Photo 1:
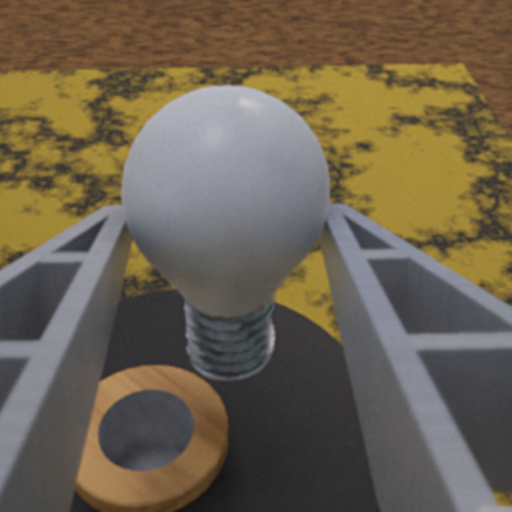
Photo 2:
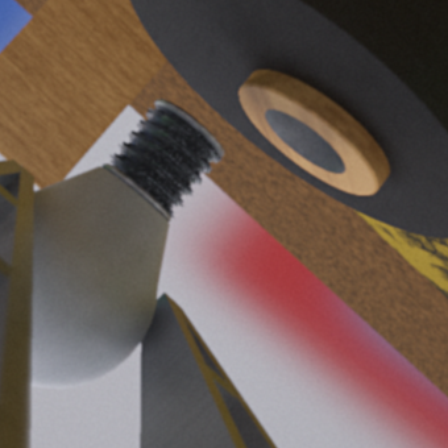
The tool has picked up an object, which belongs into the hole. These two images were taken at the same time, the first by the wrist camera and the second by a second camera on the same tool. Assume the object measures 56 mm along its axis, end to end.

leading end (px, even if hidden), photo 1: (230, 350)
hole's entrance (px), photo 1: (146, 428)
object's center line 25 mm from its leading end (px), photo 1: (228, 249)
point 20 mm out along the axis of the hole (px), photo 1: (140, 353)
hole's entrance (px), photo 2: (304, 142)
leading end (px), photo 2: (191, 126)
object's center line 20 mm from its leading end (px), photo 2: (123, 208)
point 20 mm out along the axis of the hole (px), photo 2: (237, 225)
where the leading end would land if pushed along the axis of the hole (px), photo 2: (225, 85)
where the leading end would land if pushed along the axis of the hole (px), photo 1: (230, 387)
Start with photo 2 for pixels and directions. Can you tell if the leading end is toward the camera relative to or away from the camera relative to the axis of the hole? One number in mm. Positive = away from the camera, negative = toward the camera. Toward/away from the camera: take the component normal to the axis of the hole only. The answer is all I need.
3.5
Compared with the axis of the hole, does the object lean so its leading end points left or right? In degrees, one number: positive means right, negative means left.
0
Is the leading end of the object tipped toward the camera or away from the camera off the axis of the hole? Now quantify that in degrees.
1 degree toward
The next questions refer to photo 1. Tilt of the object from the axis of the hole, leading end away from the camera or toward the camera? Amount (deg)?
1 degree toward
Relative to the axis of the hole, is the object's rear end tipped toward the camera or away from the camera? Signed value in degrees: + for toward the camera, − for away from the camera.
-1
